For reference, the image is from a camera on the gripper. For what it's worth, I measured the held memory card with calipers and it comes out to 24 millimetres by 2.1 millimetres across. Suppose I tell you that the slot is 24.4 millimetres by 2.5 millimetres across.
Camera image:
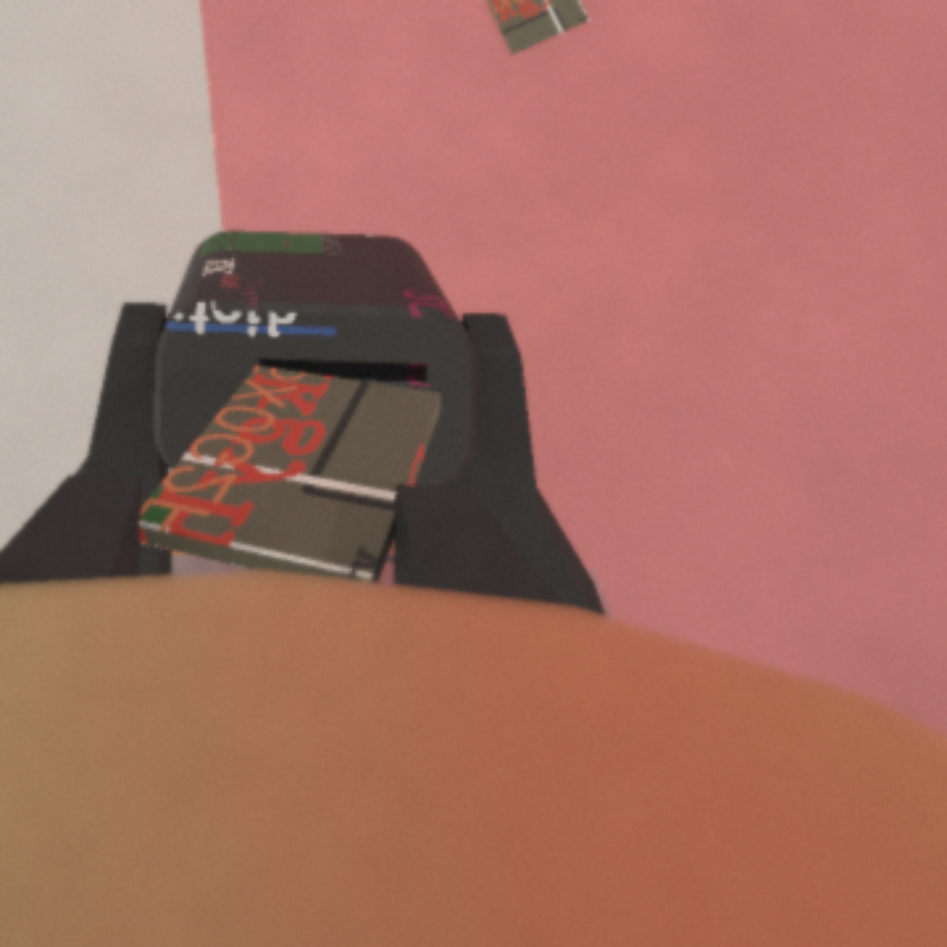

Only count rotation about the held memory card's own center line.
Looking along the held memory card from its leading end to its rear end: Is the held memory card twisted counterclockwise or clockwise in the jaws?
Clockwise
